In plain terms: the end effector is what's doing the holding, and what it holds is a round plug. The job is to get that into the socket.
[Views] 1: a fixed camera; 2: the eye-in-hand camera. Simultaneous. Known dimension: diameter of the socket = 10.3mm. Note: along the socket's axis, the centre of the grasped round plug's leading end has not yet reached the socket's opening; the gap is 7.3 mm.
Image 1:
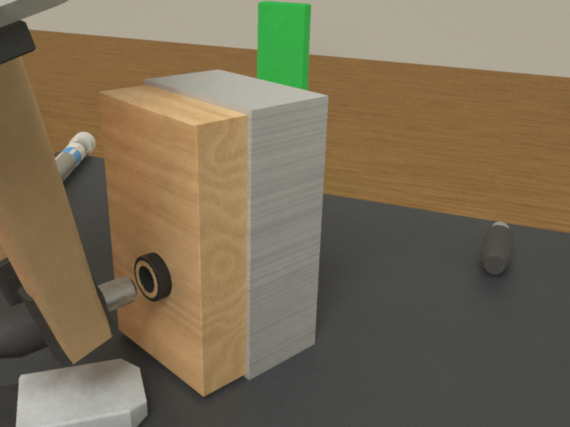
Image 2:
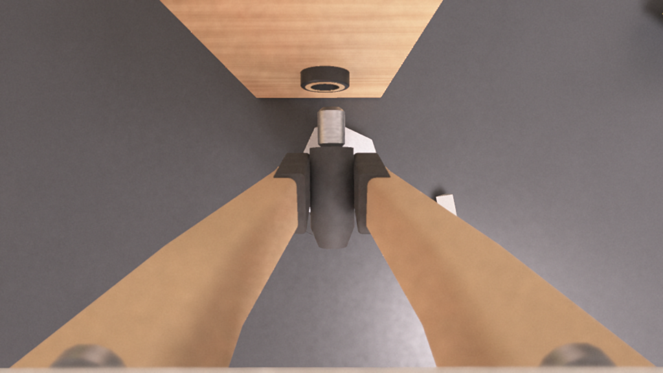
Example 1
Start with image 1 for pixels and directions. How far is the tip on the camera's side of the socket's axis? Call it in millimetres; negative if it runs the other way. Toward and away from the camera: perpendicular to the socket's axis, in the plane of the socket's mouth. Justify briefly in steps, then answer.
Image 1: tip at (131, 287), socket at (146, 279)
Image 2: tip at (331, 108), socket at (325, 87)
Let g be the gap along the axis, d the offset away from image 1's camera, and s the offset downward in image 1
s ≈ 1.0 mm
In image 1 it looks 5.7 mm out along the axis: 0.89 g + 0.45 d = 5.7
In image 2 it looks 2.1 mm across the axis (right is positive): -0.83 d + 0.55 s = 2.1
Solving: g = 7.3 mm, d = -1.9 mm
Final answer: 1.9
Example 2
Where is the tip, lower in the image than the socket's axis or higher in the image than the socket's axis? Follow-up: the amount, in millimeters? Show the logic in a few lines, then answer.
Tip at (131, 287), socket at (146, 279)
Gap along the axis ≈ 7.3 mm
Pushed straight in, it lands at (149, 281)
Its miss has a component of 2.9 px toward the bottom of the picture
Scale that way ≈ 2.81 px/mm
Offset = 2.9 / 2.81 = 1.0 mm
Final answer: Lower, 1.0 mm
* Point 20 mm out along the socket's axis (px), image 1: (95, 298)
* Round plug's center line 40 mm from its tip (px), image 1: (18, 331)
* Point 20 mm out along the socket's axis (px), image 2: (325, 144)
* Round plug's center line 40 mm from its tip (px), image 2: (332, 221)
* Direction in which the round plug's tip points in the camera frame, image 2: [-0.01, -1.00, -0.04]
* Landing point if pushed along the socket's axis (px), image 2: (331, 87)
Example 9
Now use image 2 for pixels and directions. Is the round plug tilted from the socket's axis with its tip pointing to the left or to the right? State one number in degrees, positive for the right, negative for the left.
-1
